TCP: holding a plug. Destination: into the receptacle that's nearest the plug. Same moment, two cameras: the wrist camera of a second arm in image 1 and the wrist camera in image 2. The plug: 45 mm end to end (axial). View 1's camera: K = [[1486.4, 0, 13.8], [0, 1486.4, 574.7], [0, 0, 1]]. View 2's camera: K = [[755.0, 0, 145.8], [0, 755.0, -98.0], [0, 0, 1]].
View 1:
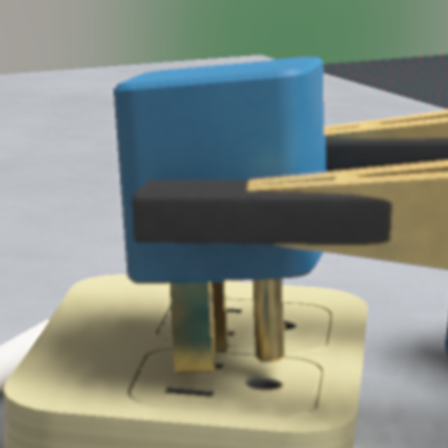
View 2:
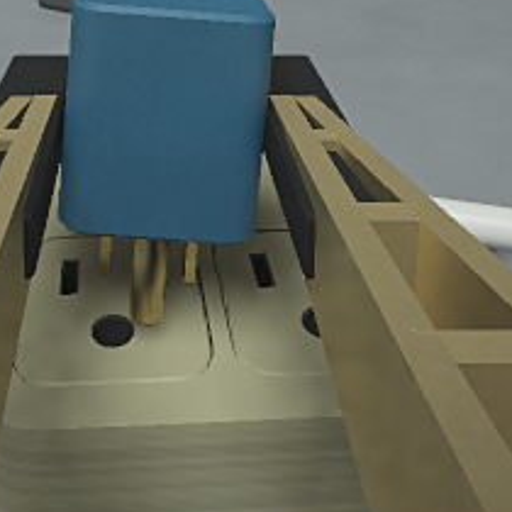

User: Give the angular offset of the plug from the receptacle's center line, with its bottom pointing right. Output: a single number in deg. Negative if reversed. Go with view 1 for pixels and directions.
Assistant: 6.6
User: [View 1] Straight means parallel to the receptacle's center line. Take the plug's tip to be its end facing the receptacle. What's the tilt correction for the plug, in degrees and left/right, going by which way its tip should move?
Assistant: 6.6° left
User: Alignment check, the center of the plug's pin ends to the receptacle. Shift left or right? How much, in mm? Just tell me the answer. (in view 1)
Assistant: 0.8 mm left
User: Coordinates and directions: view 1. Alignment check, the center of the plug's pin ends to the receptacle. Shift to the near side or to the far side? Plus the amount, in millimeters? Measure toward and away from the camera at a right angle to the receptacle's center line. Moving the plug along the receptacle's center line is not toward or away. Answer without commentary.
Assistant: 4.8 mm to the near side
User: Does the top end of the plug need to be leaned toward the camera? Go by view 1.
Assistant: Yes
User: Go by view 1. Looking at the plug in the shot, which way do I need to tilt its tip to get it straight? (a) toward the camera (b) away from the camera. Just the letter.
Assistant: b
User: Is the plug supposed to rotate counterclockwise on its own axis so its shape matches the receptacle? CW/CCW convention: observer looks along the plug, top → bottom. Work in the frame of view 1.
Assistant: Yes
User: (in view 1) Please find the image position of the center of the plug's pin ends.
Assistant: (233, 360)
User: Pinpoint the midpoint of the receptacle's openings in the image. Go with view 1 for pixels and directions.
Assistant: (227, 380)
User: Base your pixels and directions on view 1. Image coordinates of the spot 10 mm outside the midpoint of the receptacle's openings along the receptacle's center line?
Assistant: (231, 320)
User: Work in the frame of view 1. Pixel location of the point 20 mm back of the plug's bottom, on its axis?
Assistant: (227, 236)
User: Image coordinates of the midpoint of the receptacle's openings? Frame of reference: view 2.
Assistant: (112, 299)
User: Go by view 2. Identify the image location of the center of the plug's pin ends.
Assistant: (145, 290)
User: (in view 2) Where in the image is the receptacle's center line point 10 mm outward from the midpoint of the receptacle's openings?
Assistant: (111, 239)
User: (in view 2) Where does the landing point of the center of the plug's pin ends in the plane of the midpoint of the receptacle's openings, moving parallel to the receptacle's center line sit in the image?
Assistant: (145, 300)
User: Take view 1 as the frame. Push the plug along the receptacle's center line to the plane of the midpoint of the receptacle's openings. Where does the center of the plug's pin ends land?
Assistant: (233, 370)
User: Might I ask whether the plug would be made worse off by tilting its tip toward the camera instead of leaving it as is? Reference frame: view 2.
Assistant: Yes
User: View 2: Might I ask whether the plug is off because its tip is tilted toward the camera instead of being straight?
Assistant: Yes
